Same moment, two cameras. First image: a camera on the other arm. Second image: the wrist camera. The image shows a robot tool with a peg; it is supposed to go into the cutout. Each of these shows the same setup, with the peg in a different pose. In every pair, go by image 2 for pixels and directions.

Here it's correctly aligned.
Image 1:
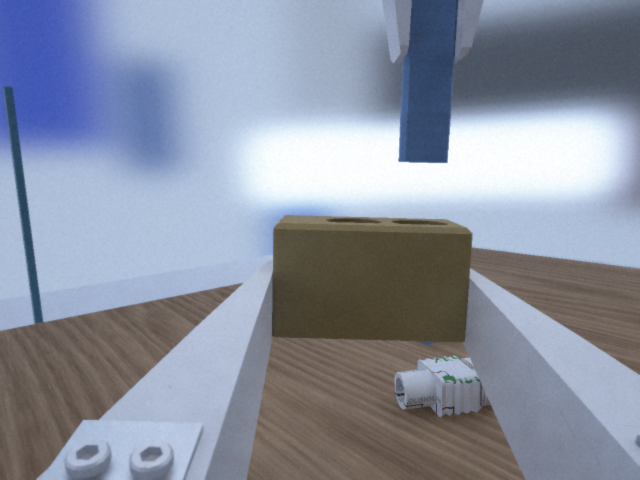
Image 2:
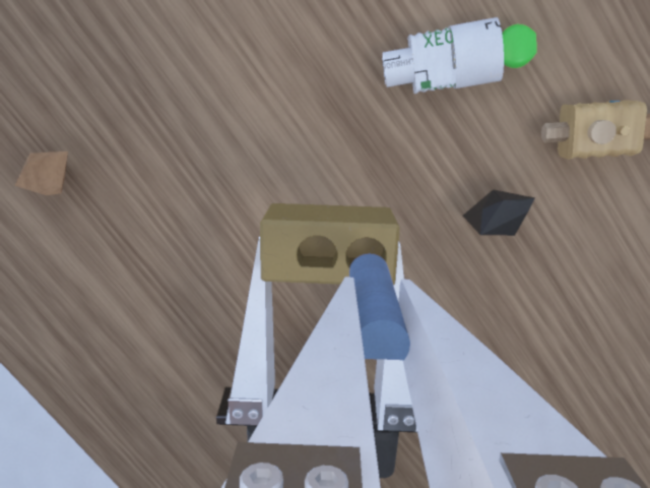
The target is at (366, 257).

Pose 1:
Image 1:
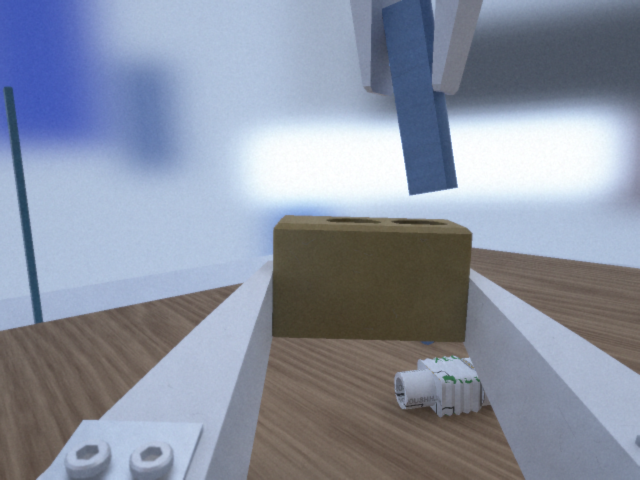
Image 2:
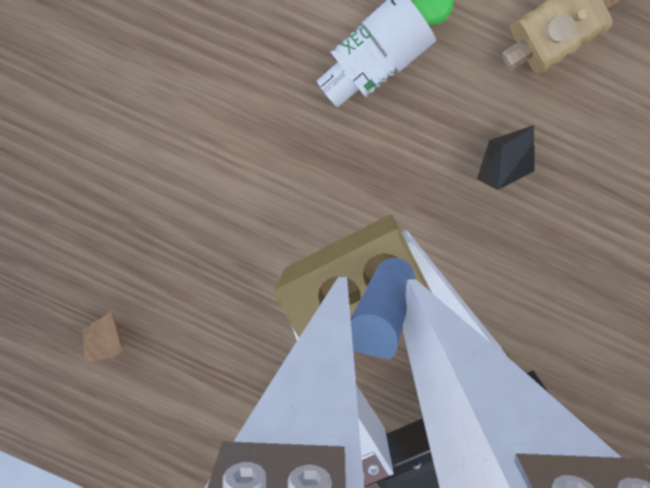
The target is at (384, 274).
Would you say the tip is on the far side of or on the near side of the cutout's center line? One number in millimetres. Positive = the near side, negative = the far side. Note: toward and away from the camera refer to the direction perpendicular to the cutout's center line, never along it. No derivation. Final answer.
1.1
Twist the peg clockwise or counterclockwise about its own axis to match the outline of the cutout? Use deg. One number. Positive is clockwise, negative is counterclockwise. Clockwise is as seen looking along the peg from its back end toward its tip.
-35
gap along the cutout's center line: 9.5 mm

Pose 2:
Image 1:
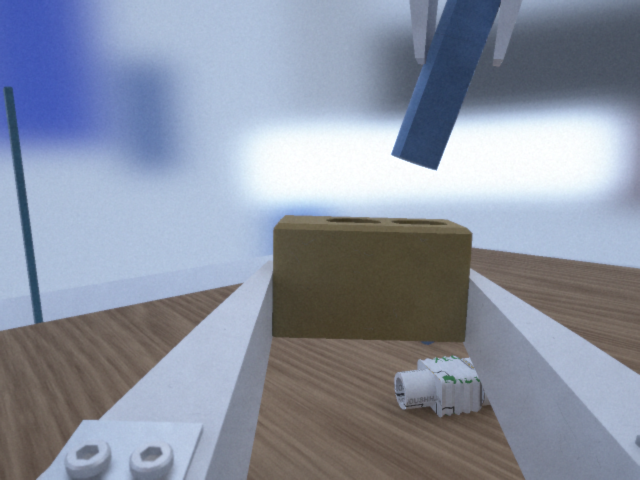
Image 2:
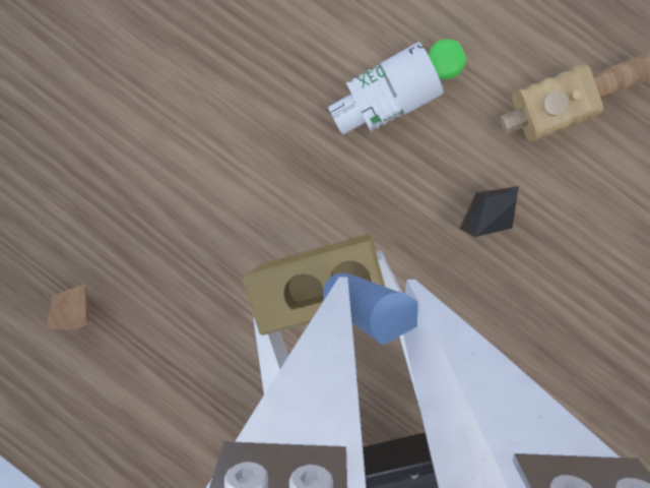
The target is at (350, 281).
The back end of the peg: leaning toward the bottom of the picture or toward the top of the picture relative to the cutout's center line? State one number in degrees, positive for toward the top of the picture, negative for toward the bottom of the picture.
4
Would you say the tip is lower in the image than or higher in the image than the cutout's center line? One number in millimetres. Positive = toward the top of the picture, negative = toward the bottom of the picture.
-0.8
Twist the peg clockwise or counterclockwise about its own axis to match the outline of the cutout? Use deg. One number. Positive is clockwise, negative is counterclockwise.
9
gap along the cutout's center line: 18.1 mm

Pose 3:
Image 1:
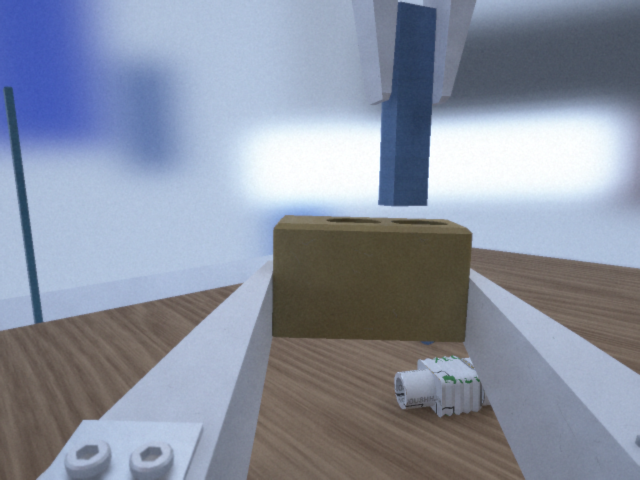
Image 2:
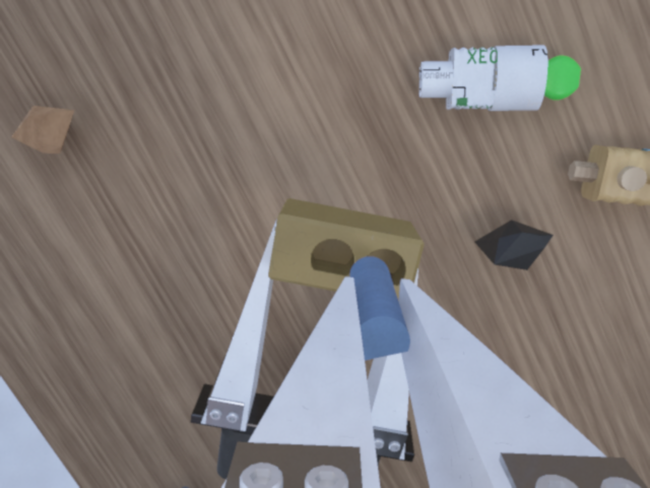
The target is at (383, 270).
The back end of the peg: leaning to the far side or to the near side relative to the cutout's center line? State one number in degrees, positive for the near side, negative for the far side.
1
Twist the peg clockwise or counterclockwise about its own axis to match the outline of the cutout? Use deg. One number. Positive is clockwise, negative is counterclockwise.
25
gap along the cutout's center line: 5.2 mm

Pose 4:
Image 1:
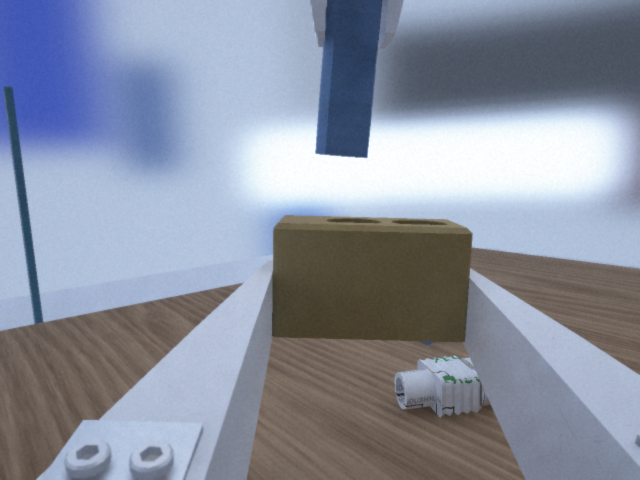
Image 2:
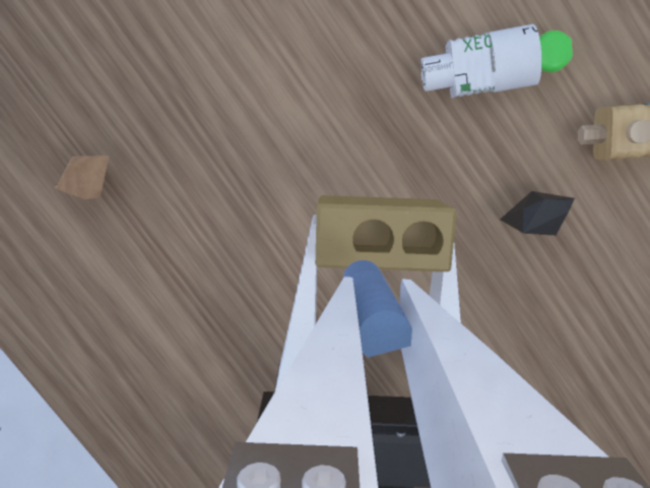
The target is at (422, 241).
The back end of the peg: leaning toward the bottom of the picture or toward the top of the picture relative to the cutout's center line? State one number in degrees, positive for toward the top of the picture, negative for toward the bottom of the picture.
0
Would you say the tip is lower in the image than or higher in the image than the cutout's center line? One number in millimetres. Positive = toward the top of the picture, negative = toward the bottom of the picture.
-10.5
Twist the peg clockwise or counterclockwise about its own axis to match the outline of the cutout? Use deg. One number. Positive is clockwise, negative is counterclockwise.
17
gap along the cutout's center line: 19.2 mm
